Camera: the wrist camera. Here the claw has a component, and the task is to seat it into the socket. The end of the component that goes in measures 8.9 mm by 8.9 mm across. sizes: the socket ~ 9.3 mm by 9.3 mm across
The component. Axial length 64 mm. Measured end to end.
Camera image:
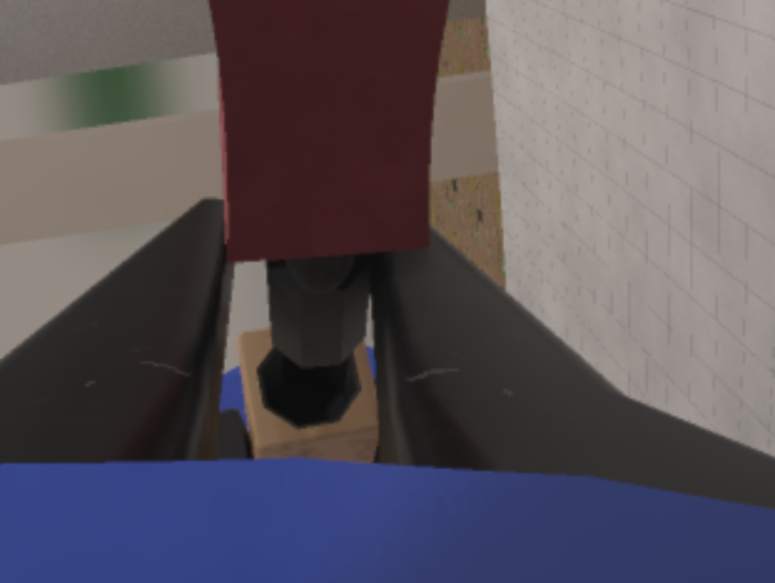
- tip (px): [316, 334]
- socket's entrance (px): [308, 379]
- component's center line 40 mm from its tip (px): [318, 61]
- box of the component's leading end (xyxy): [281, 303, 352, 367]
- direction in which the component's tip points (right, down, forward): [0.04, 0.58, 0.81]
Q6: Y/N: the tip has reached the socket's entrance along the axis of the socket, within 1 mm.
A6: no
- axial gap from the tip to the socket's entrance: 9 mm
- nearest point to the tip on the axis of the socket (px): [309, 347]
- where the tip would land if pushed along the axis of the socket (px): [315, 367]
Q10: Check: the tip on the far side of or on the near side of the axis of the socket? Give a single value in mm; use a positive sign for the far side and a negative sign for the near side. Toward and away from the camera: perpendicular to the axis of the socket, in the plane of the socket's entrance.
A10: +1
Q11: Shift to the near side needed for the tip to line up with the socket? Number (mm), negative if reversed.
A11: +1
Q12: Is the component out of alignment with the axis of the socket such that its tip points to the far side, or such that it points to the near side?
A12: near side
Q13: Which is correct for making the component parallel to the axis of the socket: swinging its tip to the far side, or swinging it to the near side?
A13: far side
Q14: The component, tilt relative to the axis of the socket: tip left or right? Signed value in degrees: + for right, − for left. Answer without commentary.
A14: +1
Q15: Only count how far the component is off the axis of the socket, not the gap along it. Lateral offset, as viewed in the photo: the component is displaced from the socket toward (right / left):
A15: Right
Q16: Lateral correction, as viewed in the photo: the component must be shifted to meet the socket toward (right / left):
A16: Left
